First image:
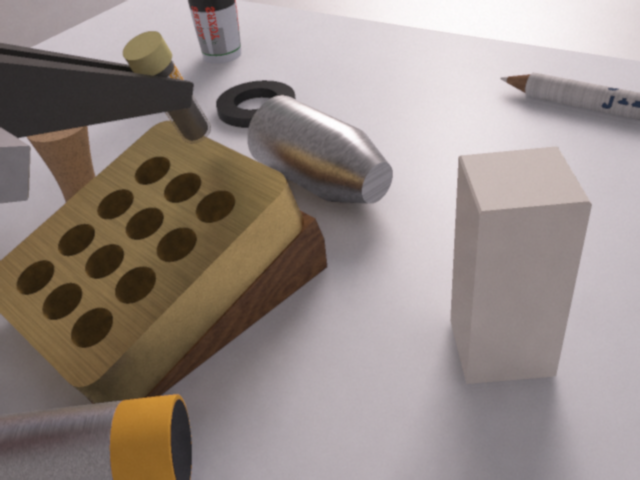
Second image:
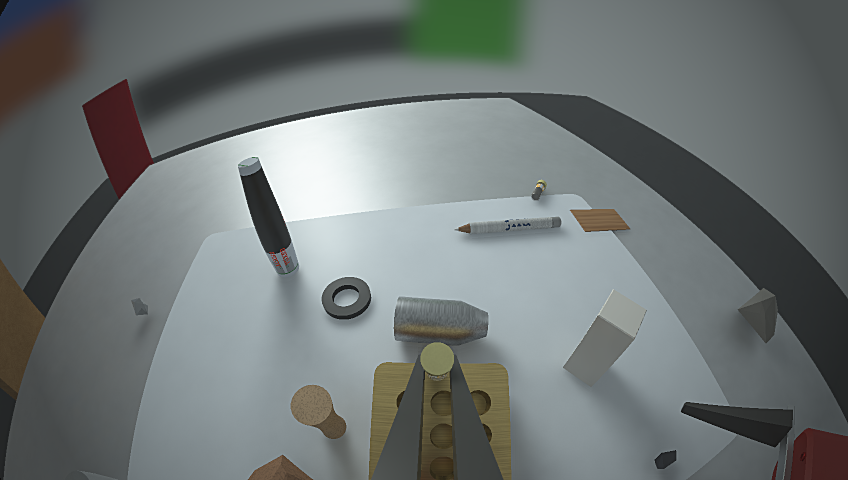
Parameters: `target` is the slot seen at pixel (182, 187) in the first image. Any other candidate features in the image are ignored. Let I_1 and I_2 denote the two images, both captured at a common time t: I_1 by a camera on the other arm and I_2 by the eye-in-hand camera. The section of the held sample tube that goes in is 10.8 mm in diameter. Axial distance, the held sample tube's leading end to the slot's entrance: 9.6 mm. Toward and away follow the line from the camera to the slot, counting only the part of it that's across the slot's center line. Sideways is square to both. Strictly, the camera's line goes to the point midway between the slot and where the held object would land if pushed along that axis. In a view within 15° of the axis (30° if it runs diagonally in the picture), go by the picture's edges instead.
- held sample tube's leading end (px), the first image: (197, 133)
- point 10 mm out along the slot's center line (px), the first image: (169, 167)
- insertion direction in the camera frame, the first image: [0.27, 0.61, 0.75]
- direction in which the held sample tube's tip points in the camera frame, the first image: [0.30, 0.57, 0.76]
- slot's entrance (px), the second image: (443, 403)
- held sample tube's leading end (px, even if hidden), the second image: (437, 370)
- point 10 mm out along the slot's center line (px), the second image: (444, 401)
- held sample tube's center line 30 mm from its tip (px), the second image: (437, 361)
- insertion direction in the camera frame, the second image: [0.00, 0.54, 0.84]
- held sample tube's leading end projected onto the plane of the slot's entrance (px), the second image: (437, 373)
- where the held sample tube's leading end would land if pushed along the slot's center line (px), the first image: (208, 153)
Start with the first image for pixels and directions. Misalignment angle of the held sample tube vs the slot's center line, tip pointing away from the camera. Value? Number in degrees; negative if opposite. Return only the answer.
1
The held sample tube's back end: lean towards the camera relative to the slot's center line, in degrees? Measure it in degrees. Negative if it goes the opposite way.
1
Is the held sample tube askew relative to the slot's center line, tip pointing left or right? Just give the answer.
right
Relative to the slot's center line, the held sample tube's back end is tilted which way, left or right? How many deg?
left, 2°
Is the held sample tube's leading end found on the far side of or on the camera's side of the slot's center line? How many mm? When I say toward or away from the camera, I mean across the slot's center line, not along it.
far side, 9 mm
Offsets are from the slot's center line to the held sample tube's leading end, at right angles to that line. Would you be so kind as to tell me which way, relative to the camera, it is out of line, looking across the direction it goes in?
Away from the camera
